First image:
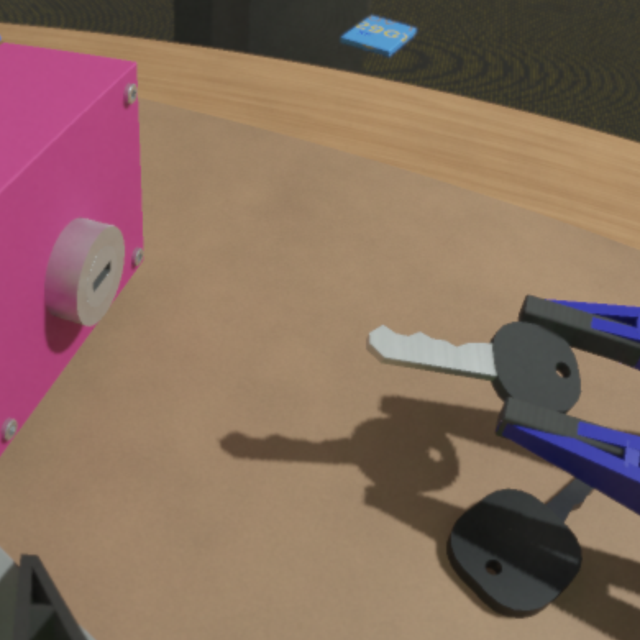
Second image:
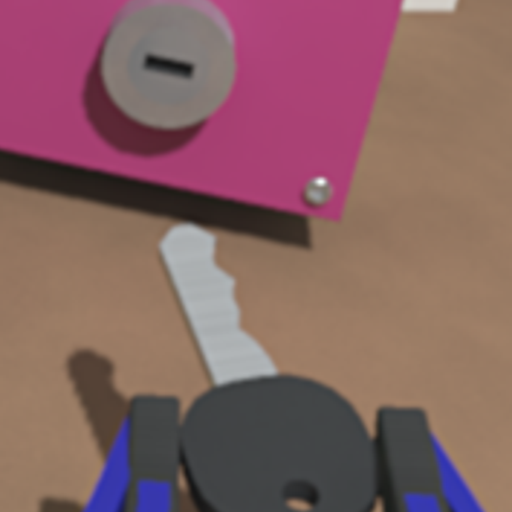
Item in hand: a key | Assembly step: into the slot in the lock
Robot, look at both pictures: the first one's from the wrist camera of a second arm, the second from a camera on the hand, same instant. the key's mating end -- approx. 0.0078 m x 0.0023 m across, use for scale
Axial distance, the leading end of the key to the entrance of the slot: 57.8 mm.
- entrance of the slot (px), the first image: (101, 276)
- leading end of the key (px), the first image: (367, 341)
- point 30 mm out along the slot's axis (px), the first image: (233, 314)
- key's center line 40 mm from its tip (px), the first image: (541, 370)
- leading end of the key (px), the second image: (181, 232)
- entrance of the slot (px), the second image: (168, 66)
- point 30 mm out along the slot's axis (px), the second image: (165, 144)
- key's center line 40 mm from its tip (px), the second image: (284, 472)
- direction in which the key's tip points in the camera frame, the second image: [-0.27, -0.47, 0.84]
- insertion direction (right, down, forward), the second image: [0.02, -0.28, 0.96]
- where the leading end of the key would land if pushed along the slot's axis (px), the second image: (183, 63)
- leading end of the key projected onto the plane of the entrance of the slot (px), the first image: (106, 265)
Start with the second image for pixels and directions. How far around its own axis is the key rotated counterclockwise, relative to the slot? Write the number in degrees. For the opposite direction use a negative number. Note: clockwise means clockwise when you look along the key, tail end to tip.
+10
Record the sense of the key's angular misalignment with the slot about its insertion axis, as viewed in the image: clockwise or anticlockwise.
anticlockwise
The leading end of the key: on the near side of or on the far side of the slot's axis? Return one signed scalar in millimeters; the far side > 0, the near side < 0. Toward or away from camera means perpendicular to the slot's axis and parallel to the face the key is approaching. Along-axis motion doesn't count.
-0.7
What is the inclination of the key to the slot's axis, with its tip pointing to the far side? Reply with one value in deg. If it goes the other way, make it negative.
-13
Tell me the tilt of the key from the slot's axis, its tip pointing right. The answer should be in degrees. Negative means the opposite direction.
-17
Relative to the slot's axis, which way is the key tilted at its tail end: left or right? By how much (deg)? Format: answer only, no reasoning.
right, 17°
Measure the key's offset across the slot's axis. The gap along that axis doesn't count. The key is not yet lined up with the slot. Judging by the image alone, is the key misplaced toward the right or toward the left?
Toward the right
